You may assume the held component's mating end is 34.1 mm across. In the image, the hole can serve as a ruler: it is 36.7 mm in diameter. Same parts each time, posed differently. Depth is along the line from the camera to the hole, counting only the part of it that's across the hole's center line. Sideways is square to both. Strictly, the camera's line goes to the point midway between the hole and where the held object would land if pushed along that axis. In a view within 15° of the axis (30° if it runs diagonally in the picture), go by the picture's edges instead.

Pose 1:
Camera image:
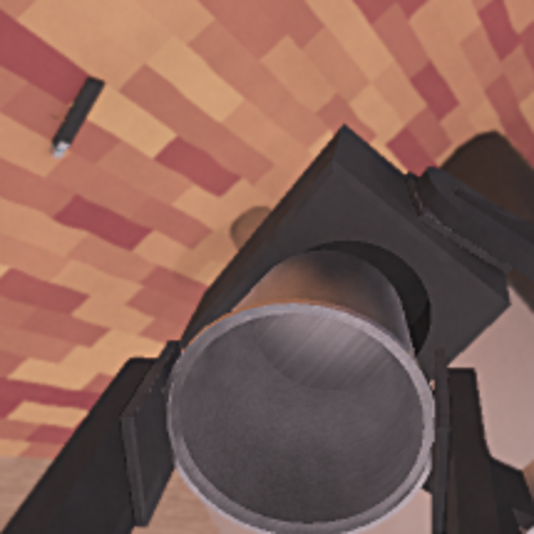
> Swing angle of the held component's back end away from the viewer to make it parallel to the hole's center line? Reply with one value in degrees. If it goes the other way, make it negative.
4
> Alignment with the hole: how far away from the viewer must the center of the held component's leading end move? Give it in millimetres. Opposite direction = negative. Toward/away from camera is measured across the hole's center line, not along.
0
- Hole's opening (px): (350, 315)
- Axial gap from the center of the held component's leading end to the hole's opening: 7 mm

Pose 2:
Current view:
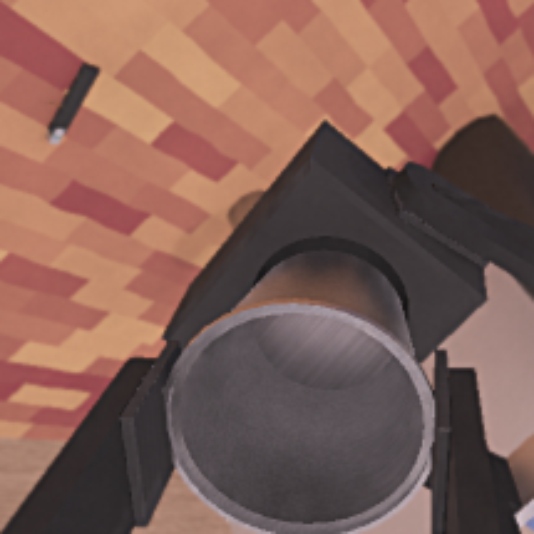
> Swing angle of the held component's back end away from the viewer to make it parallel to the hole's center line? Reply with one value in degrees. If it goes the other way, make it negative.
6
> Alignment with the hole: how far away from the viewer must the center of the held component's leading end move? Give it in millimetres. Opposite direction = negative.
2
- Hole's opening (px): (329, 309)
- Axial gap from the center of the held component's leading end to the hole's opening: 11 mm

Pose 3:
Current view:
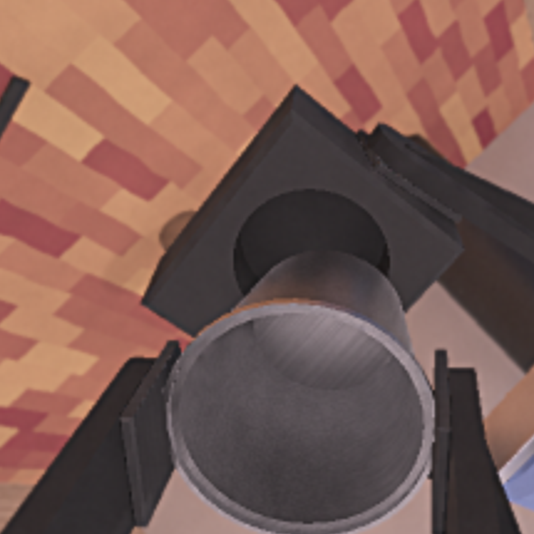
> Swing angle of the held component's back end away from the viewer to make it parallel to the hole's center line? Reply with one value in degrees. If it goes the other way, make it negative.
2
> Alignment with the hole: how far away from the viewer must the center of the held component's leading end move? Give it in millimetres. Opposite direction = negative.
-6
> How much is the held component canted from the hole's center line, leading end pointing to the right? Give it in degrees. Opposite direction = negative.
6
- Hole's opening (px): (312, 264)
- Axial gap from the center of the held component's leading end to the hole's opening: 19 mm

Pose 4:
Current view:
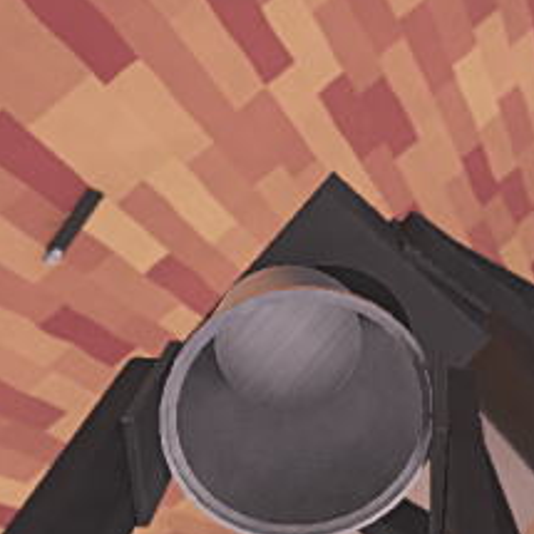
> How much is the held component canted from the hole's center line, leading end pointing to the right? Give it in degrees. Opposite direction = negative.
-11
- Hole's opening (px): (332, 344)
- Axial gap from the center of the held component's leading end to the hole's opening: 6 mm

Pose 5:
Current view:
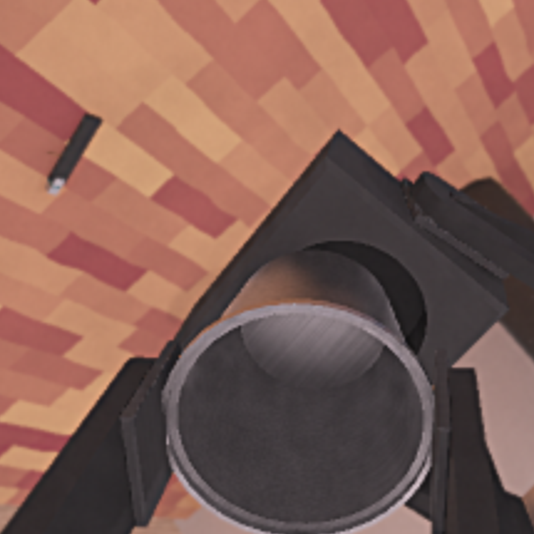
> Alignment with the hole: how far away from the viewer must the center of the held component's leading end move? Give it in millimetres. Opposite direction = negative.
-2
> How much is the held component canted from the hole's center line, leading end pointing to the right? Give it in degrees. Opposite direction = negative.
-3
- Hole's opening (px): (344, 319)
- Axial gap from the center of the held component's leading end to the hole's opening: 1 mm

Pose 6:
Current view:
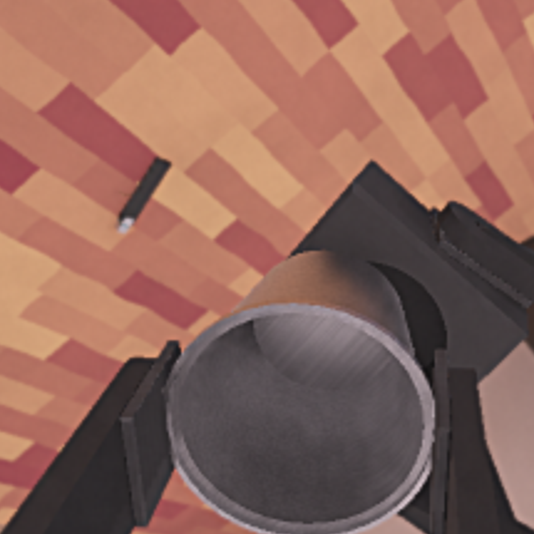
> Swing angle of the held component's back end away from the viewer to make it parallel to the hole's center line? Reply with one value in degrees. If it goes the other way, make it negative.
-2
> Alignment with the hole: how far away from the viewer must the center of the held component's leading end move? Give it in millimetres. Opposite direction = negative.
1
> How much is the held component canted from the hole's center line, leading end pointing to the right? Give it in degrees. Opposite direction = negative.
-6
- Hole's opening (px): (366, 339)
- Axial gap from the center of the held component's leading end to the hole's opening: 5 mm

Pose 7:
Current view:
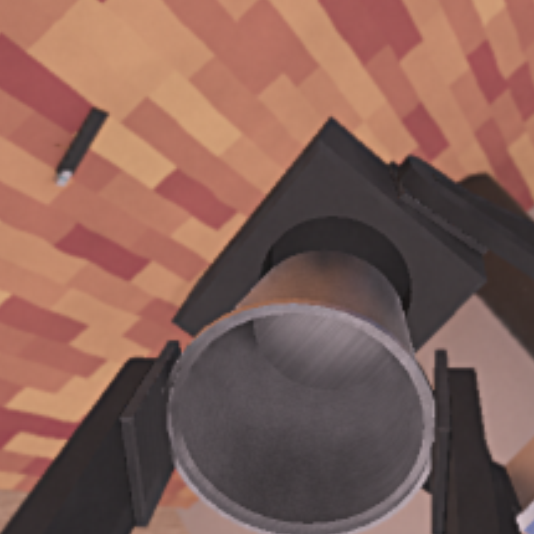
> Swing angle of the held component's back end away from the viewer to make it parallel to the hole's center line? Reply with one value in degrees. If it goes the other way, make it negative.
0
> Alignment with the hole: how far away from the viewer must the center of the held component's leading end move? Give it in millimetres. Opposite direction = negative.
0
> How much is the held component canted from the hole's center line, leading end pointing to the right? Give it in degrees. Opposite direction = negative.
0
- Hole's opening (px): (335, 290)
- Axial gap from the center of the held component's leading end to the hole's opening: 20 mm

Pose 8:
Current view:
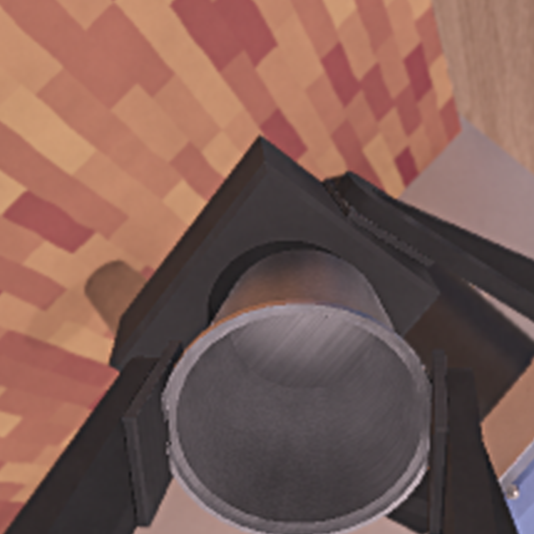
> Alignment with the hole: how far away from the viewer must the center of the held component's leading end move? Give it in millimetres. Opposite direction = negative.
2
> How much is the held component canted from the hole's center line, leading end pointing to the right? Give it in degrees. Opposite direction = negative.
6
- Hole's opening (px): (288, 316)
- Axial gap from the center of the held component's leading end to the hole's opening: 10 mm
